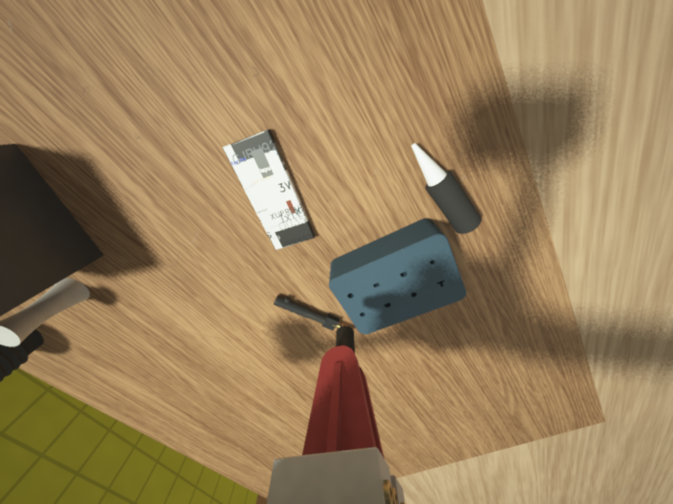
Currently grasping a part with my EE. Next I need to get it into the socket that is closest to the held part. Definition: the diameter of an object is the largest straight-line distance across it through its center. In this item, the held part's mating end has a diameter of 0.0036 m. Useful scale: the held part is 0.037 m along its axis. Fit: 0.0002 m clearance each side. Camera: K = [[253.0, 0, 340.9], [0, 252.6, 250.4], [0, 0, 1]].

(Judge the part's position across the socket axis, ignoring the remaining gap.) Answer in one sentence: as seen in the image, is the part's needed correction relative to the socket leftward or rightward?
Its needed correction is rightward.
